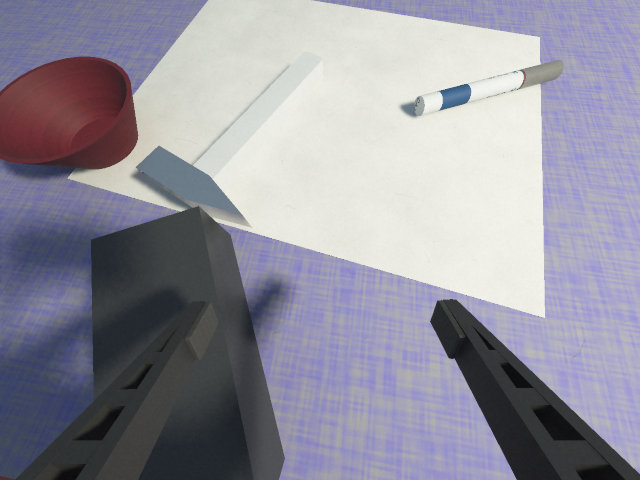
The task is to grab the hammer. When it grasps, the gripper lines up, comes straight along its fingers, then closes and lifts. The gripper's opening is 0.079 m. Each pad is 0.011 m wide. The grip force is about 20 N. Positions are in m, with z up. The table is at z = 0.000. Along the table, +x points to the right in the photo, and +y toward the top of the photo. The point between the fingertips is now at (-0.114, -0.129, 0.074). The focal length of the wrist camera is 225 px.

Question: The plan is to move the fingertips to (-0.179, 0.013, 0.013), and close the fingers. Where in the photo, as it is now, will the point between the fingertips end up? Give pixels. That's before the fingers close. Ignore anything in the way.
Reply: (244, 135)

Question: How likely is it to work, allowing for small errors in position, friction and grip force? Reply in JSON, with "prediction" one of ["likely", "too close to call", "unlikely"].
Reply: {"prediction": "too close to call"}

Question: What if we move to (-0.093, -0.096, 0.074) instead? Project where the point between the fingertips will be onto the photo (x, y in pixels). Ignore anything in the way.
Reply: (372, 225)

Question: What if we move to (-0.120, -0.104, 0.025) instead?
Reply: (313, 270)

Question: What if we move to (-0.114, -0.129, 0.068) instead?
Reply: (323, 311)

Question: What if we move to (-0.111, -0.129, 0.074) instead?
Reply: (330, 311)
